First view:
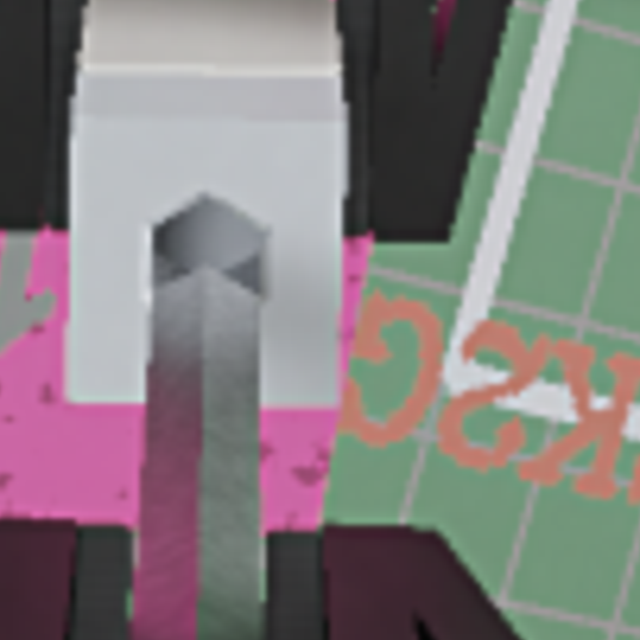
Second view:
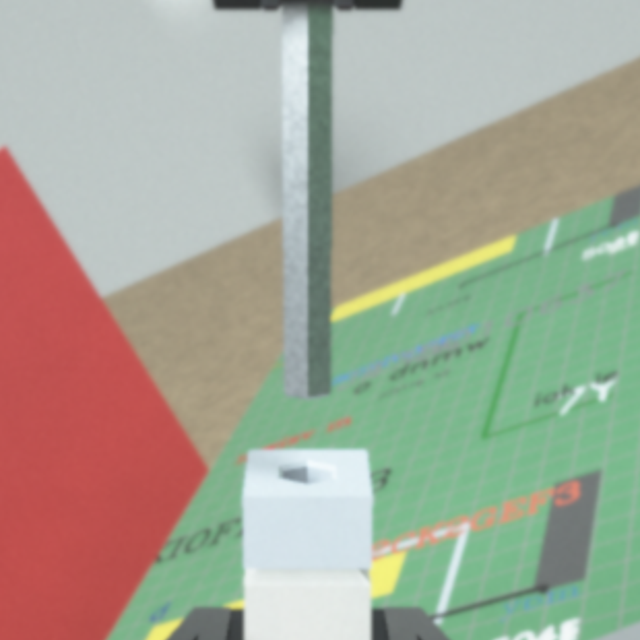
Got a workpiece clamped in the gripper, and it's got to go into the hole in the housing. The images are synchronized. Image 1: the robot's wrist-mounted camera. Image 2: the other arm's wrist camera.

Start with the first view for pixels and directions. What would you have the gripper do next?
It's lined up and straight, so guide it straight in.
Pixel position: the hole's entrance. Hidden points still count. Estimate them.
(205, 262)
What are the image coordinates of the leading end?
(204, 322)
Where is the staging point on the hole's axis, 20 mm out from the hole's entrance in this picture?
(201, 435)
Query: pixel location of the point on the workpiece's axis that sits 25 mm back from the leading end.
(198, 569)
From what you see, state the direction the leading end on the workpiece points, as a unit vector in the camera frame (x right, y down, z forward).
[-0.01, -0.15, 0.99]
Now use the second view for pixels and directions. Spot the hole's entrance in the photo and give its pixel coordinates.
(307, 472)
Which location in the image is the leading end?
(307, 392)
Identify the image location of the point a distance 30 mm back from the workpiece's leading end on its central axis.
(307, 41)
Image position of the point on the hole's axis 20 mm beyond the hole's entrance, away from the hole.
(307, 251)
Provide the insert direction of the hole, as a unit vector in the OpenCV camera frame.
[0.00, 0.96, 0.27]
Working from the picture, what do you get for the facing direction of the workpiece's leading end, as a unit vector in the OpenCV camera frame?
[0.00, 0.96, 0.27]
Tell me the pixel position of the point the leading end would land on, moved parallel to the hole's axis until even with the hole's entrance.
(307, 472)
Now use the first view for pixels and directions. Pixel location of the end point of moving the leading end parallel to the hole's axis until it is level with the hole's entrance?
(205, 262)
